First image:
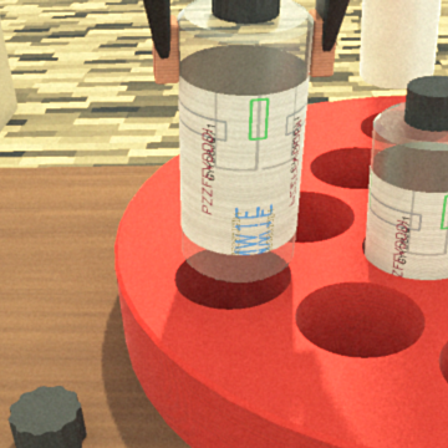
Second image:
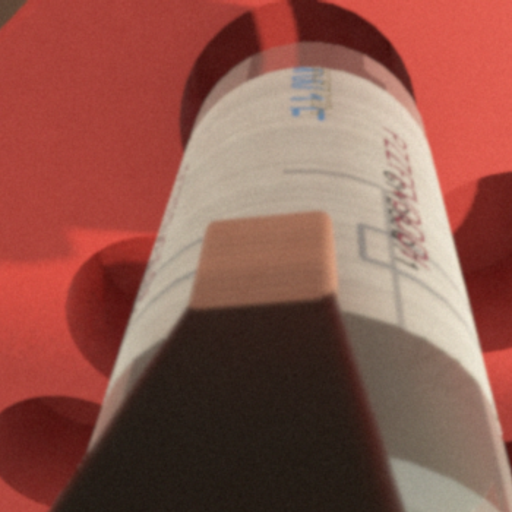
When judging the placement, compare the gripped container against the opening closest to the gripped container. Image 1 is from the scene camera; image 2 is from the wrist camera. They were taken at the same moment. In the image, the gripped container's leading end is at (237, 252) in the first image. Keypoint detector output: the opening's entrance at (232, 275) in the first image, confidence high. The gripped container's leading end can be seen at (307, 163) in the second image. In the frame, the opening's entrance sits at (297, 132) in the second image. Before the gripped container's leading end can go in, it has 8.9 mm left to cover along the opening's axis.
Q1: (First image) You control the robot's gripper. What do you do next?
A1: Swing the gripped container's rear end 3° left and 3° away from the camera, pivoting on its leading end. Shift the gripped container 2 mm left and 2 mm towards the camera. Then push it straight in.
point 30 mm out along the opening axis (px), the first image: (229, 203)
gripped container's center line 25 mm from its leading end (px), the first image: (239, 192)
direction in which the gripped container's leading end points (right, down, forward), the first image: [-0.01, 0.79, 0.62]
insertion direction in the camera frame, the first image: [0.05, 0.82, 0.57]
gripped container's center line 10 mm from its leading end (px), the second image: (306, 190)
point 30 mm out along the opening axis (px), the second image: (303, 204)
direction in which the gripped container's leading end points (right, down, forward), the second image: [0.05, -0.69, 0.72]
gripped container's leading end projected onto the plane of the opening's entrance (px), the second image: (306, 144)
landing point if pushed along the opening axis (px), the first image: (238, 272)
